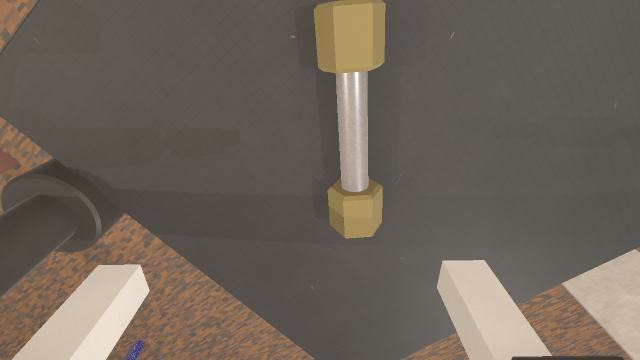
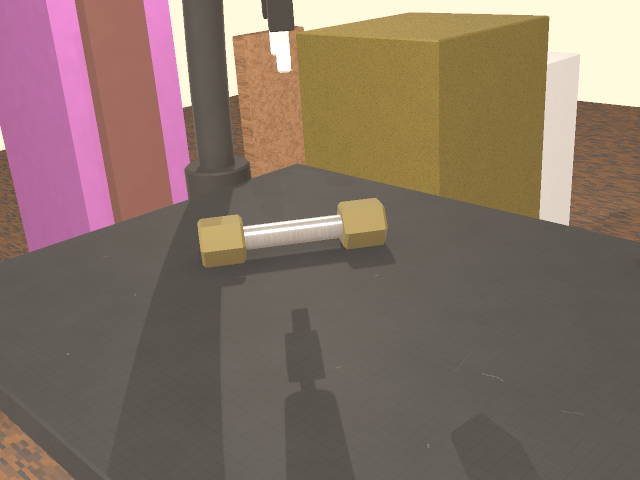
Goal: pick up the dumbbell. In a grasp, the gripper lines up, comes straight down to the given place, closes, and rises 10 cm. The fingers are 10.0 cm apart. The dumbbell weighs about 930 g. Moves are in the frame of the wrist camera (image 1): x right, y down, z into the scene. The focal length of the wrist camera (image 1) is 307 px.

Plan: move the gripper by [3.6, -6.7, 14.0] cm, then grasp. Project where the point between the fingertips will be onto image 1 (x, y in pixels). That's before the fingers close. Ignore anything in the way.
[353, 136]

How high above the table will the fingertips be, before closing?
3.1 cm

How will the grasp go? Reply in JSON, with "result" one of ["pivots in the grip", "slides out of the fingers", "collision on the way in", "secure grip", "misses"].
{"result": "slides out of the fingers"}
